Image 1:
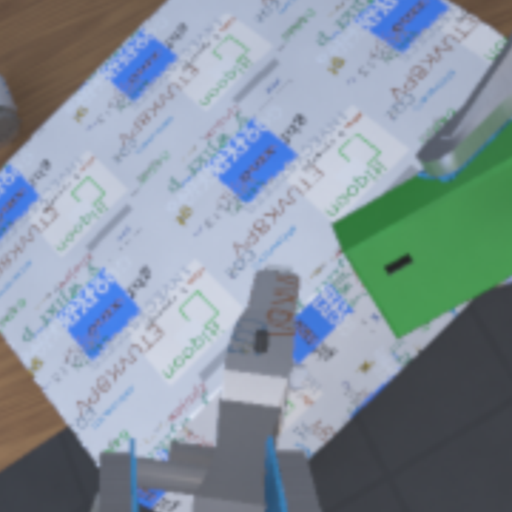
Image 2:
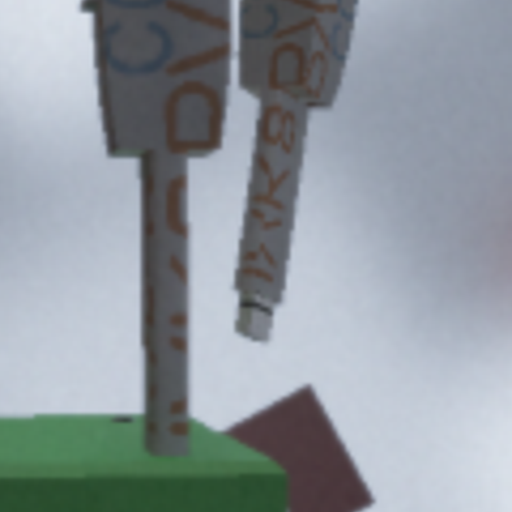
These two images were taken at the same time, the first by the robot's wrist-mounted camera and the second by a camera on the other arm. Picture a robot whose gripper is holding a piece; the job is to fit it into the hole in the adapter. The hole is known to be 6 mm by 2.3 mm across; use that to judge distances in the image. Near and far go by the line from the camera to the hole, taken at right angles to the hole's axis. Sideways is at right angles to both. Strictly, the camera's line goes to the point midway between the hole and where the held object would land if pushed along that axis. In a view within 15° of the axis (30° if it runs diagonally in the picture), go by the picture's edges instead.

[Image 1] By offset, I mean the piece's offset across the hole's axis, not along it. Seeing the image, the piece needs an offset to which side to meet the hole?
The right
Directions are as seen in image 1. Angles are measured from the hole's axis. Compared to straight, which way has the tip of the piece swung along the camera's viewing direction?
Away from the camera
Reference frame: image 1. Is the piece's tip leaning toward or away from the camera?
It's leaning away from the camera.
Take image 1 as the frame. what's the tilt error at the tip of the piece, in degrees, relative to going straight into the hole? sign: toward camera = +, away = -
-9°
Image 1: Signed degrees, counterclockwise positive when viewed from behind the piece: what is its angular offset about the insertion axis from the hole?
-36
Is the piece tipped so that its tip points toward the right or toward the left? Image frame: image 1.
Its tip points toward the right.
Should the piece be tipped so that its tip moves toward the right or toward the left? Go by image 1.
Its tip should move toward the left.
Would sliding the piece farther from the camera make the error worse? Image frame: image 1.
No
